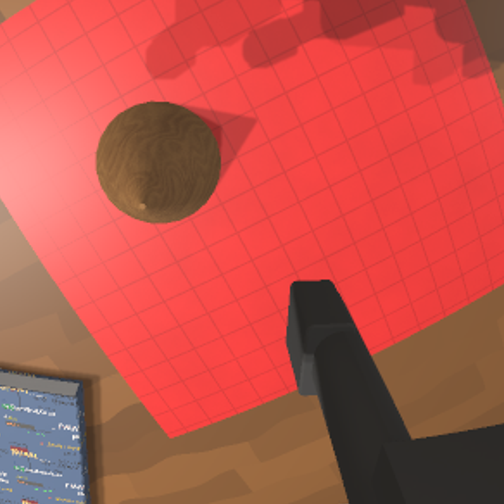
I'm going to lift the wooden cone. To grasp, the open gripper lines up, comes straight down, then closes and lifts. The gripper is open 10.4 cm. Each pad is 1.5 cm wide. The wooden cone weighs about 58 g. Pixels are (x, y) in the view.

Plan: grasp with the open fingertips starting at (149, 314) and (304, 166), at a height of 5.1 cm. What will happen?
The fingers miss it, and close on air.
